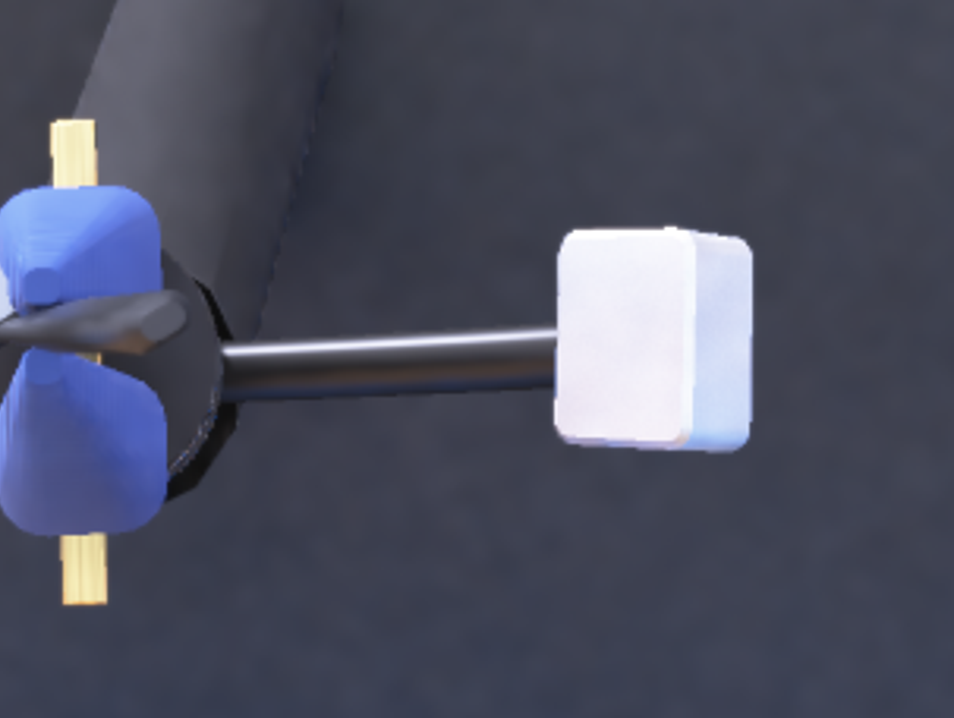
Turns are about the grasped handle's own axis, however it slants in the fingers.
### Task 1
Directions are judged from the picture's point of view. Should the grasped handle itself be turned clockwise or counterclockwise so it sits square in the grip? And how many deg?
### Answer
29 deg clockwise
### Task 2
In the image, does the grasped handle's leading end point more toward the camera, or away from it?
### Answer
Toward
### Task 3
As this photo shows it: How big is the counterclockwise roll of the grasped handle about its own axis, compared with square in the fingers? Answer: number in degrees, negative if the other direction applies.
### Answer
29
